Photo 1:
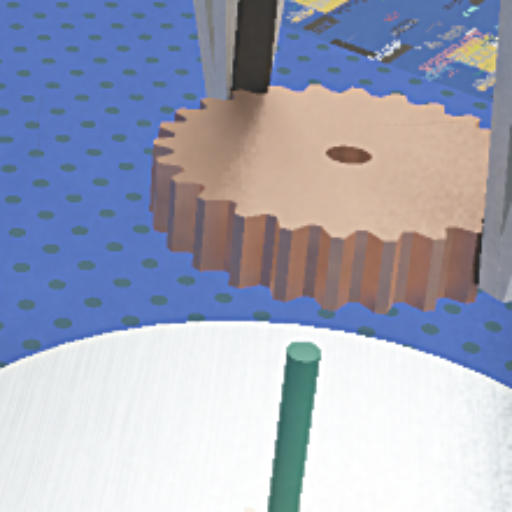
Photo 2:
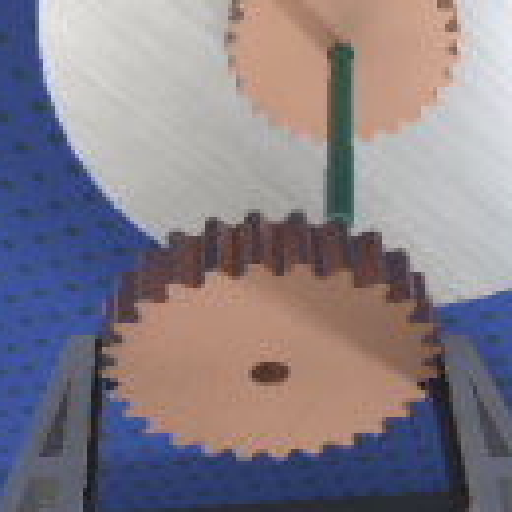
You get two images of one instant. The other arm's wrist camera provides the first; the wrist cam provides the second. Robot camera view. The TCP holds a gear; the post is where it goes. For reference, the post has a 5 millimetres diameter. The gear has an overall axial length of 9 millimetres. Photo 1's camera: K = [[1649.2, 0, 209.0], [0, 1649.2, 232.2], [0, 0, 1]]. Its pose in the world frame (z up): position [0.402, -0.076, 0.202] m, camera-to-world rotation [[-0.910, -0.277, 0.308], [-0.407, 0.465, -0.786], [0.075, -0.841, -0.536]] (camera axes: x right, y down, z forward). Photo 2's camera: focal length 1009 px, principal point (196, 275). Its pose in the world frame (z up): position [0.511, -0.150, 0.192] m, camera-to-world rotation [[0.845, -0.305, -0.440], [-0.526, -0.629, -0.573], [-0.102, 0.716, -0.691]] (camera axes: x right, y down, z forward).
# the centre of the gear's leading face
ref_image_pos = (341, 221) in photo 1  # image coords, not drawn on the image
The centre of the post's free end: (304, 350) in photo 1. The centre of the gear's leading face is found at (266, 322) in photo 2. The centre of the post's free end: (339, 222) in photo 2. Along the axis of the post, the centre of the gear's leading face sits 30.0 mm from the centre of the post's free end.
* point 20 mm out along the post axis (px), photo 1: (319, 232)
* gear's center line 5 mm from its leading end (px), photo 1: (345, 185)
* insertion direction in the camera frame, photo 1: [-0.07, 0.84, 0.54]
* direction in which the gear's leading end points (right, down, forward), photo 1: [-0.07, 0.90, 0.43]
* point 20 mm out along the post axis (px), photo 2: (338, 308)
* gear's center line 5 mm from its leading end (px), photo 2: (268, 350)
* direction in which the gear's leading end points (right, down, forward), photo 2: [0.00, -0.76, 0.65]
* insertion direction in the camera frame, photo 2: [0.10, -0.72, 0.69]
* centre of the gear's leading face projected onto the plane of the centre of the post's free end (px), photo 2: (276, 189)
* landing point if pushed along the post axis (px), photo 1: (314, 408)

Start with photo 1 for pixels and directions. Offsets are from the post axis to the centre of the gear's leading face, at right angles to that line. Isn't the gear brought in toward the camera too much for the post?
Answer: Yes

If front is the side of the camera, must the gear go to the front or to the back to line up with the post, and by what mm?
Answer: To the back, 12.8 mm.

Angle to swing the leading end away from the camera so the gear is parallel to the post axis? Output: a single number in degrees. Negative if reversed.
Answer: 7

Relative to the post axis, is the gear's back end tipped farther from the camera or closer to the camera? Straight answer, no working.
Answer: farther

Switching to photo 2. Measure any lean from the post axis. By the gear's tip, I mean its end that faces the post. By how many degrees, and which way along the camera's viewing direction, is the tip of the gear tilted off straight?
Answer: 4° toward the camera
